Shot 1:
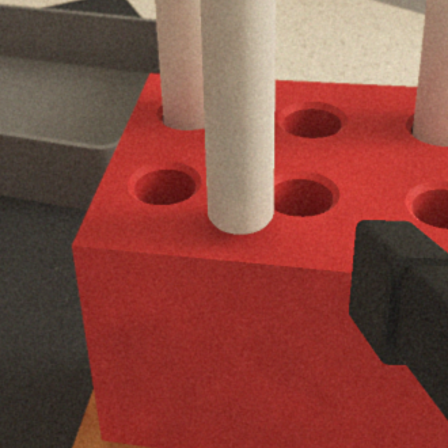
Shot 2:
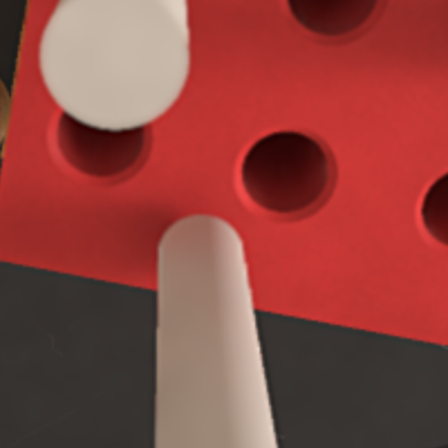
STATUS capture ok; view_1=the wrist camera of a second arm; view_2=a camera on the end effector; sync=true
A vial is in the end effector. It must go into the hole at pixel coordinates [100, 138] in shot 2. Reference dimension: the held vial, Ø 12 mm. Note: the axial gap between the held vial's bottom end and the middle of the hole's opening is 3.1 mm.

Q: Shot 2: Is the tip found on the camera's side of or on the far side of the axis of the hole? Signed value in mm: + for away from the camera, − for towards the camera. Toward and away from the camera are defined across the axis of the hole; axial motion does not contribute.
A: 15.2

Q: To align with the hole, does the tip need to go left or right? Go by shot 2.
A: left

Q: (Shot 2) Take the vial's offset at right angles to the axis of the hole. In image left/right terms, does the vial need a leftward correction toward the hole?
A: Yes

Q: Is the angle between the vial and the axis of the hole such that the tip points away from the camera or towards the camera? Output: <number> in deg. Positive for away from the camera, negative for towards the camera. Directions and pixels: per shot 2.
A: 1

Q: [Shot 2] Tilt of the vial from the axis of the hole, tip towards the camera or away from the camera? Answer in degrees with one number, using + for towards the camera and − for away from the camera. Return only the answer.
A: -1

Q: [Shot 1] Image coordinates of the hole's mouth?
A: (164, 182)

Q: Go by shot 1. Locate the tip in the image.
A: (240, 216)

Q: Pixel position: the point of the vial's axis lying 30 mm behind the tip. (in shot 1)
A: (238, 70)

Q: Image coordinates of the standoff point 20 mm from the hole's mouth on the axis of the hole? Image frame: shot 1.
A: (157, 96)

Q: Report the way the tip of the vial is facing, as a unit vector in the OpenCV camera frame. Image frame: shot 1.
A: [0.07, 0.84, 0.54]

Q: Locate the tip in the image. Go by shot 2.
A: (200, 251)

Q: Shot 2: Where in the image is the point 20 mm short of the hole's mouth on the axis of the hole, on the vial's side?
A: (89, 190)

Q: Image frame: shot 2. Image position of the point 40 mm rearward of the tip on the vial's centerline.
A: (212, 402)

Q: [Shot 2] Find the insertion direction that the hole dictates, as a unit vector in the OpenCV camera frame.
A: [0.00, -0.32, 0.95]

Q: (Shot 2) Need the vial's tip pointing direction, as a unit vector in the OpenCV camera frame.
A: [-0.01, -0.30, 0.95]

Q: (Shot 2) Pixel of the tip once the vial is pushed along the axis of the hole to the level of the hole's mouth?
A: (199, 242)

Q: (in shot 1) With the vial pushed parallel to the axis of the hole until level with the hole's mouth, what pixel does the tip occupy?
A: (240, 229)
